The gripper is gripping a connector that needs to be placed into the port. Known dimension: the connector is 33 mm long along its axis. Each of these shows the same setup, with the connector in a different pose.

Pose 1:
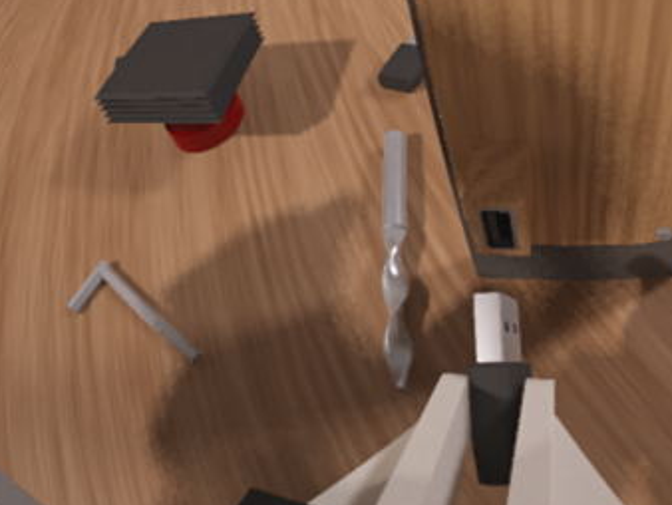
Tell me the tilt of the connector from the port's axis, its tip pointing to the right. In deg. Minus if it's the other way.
-8

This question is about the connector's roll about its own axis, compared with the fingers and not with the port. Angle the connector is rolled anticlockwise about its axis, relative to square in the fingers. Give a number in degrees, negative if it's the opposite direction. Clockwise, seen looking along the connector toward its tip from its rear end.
9

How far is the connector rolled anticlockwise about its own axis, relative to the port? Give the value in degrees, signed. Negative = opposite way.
10

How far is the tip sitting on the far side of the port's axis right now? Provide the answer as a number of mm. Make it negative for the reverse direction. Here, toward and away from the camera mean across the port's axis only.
5.3

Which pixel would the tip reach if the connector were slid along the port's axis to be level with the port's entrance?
(501, 245)

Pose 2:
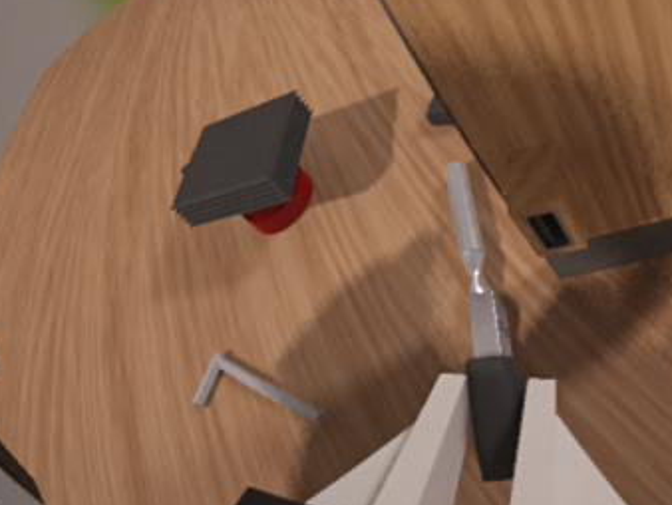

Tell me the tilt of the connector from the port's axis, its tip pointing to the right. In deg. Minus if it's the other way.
-5

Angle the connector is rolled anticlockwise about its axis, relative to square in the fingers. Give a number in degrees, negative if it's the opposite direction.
4

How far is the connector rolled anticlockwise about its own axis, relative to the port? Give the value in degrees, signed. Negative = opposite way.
-11

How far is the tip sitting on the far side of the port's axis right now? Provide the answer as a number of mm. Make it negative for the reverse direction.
3.5

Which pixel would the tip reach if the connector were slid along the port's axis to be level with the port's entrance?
(487, 242)

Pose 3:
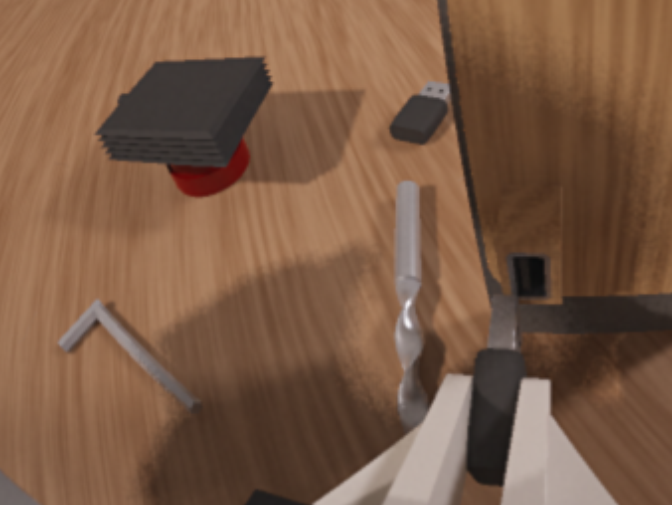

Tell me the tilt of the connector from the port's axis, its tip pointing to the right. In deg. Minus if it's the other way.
0

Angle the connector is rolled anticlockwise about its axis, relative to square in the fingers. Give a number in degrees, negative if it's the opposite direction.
0

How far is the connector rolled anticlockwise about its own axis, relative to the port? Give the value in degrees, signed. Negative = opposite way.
0

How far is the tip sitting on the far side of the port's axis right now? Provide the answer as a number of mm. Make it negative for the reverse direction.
11.8

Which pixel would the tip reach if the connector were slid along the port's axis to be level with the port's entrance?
(508, 309)

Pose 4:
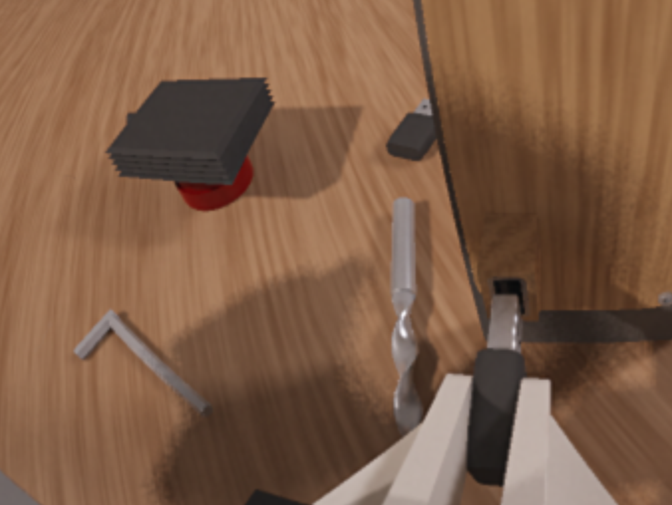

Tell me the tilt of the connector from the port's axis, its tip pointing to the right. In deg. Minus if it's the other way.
0

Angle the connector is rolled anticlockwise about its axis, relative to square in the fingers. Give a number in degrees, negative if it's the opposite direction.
0

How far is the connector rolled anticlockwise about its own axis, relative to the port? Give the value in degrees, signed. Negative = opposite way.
0

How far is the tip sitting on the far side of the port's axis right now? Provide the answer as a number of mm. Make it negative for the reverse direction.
0.0

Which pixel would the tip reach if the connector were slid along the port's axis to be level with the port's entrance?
(509, 298)
